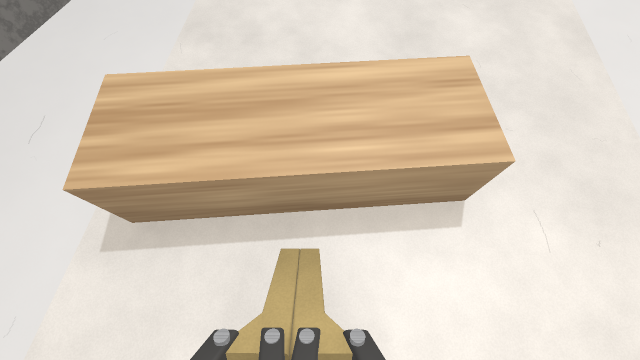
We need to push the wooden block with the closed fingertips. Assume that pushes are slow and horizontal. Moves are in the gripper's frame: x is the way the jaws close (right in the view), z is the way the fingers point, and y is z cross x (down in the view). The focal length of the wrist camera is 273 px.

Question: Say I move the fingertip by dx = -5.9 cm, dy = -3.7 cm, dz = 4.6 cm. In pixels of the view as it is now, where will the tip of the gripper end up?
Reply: [198, 157]

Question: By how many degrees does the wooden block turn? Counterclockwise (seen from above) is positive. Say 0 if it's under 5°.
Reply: -22

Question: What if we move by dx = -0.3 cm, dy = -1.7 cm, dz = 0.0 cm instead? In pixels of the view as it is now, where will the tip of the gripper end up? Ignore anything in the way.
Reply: [292, 237]

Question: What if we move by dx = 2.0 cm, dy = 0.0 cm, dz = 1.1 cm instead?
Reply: [341, 251]

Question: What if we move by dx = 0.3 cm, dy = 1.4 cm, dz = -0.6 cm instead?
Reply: [307, 300]

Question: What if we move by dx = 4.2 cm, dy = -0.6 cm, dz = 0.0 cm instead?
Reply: [393, 257]

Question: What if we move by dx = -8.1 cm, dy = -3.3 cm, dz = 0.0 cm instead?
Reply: [103, 206]
